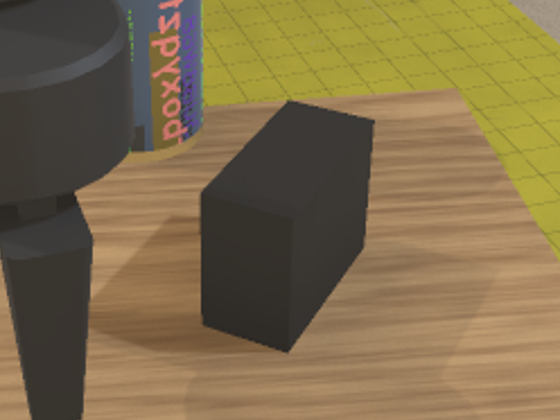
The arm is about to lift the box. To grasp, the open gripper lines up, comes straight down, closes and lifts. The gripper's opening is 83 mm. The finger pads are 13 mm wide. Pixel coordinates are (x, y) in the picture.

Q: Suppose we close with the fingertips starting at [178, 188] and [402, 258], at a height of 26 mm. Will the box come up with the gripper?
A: Yes.
